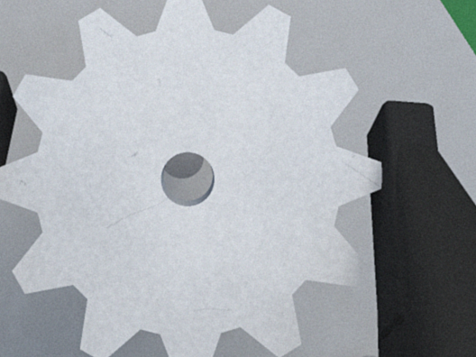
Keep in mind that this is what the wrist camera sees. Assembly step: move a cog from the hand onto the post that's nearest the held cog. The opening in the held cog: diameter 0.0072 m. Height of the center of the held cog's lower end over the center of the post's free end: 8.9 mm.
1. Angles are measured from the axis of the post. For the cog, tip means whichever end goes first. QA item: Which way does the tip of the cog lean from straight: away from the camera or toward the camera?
The tip leans 15° away from the camera.
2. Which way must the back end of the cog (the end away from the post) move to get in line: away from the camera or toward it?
Away from the camera
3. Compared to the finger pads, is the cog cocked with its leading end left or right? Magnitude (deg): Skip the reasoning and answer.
0 degrees
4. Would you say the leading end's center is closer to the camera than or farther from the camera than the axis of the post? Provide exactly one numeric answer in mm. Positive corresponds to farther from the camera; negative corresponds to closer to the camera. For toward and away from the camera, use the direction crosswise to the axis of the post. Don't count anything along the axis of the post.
0.0
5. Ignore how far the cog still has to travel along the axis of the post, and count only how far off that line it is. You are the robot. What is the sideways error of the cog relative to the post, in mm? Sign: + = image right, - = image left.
+1.2 mm
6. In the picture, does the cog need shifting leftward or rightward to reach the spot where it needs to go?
It needs shifting leftward.
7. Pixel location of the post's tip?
[181, 157]
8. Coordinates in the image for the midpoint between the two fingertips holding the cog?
[193, 104]
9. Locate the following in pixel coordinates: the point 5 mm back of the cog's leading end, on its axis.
[187, 177]
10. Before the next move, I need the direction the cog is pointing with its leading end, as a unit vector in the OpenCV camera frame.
[-0.01, 0.10, 0.99]
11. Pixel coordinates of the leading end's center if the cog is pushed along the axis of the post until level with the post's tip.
[189, 158]
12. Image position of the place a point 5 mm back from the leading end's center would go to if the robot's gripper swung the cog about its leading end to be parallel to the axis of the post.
[186, 186]
